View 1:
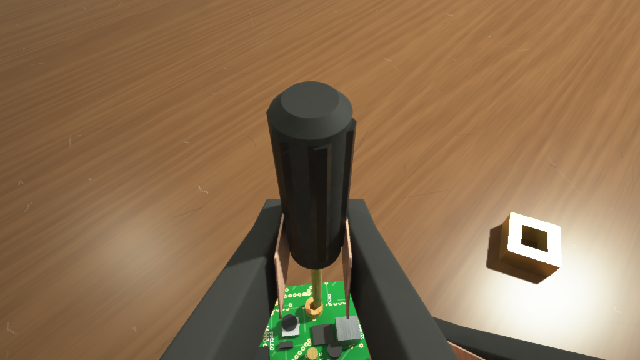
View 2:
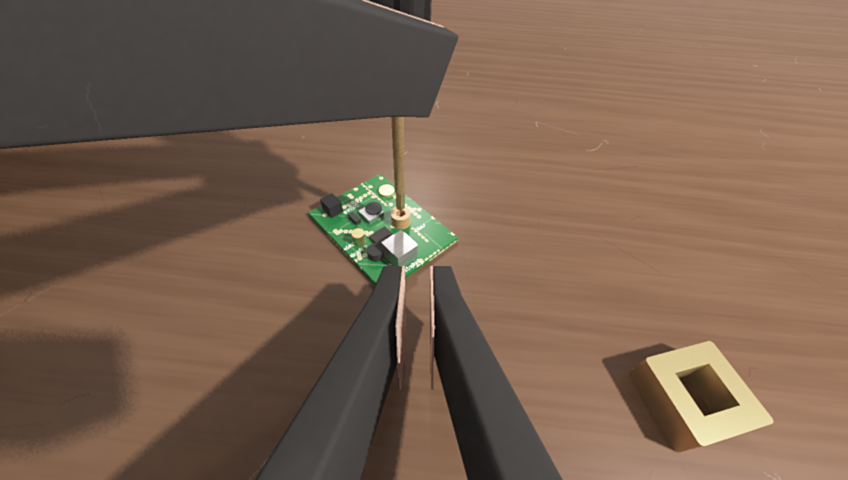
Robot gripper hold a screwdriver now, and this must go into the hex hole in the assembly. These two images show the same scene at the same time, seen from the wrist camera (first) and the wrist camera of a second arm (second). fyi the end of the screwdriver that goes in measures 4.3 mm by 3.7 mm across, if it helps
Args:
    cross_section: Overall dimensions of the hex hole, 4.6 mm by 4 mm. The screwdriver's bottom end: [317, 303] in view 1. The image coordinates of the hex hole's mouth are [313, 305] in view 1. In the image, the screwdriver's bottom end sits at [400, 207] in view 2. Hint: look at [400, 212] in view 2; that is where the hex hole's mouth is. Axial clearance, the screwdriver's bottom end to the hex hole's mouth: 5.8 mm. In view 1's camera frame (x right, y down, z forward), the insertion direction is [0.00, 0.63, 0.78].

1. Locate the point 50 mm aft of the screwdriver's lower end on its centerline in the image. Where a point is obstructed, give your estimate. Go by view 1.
[315, 256]
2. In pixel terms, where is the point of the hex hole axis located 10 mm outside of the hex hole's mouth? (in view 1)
[313, 298]
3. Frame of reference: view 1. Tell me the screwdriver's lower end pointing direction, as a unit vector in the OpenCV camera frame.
[0.00, 0.63, 0.78]
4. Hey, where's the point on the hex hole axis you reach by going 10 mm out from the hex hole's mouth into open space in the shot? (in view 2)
[400, 197]
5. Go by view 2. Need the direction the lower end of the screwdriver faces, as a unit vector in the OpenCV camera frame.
[-0.03, 0.62, 0.79]
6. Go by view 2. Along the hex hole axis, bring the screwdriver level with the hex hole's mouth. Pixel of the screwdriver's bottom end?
[400, 216]
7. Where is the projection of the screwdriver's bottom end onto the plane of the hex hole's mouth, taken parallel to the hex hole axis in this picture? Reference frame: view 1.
[317, 308]
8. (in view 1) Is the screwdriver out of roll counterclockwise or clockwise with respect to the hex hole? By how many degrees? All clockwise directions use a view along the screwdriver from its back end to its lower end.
Unclear from this view: somewhere between 14 degrees clockwise and 14 degrees counterclockwise. A closer look or another angle would help.
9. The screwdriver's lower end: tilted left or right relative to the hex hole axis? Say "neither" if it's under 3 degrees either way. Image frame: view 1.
neither
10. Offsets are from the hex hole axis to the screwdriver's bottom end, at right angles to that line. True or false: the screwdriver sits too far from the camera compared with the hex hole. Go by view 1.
False
